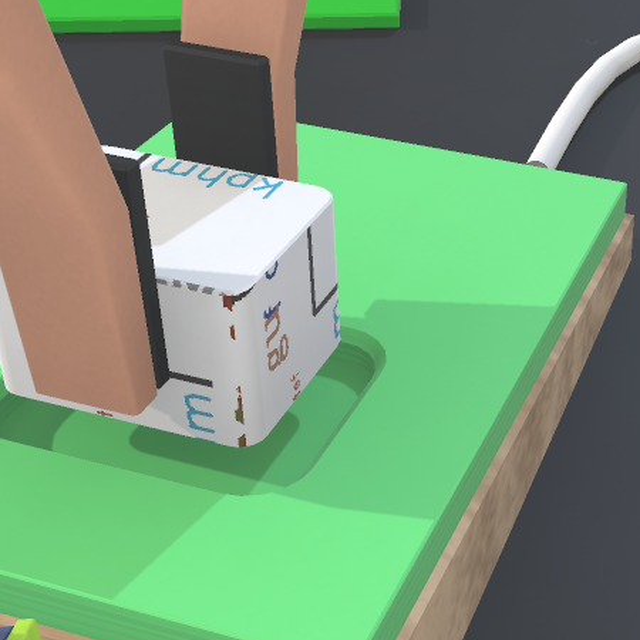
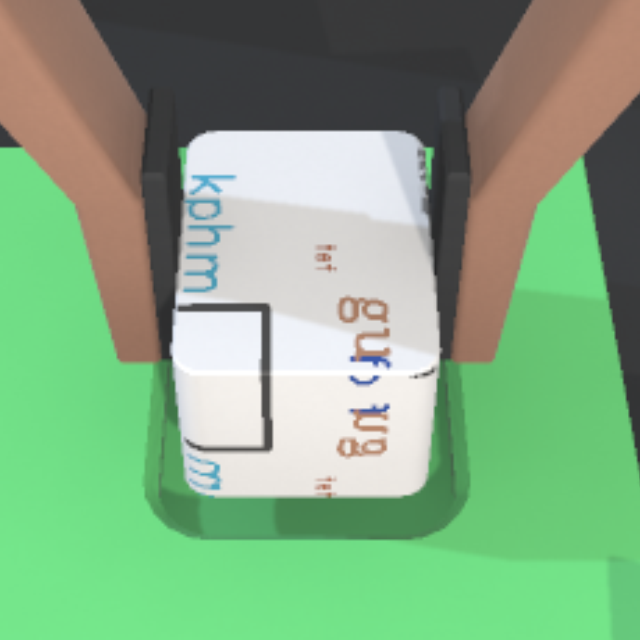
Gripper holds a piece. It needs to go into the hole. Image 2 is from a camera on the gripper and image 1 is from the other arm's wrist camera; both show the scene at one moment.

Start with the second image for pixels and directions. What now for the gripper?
It's lined up and straight, so guide it straight in.
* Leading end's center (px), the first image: [178, 361]
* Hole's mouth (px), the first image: [188, 379]
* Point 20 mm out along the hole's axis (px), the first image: [170, 243]
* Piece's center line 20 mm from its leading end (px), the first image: [160, 223]
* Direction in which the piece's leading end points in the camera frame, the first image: [-0.05, 0.83, 0.56]
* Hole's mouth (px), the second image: [306, 376]
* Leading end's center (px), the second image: [306, 370]
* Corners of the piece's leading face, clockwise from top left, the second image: [198, 259], [413, 259], [429, 497], [183, 498]
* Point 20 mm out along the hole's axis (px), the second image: [306, 259]
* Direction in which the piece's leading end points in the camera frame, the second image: [0.00, 0.67, 0.75]
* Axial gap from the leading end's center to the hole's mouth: 2.5 mm
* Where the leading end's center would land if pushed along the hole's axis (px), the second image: [306, 384]
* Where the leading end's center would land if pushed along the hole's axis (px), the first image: [180, 377]
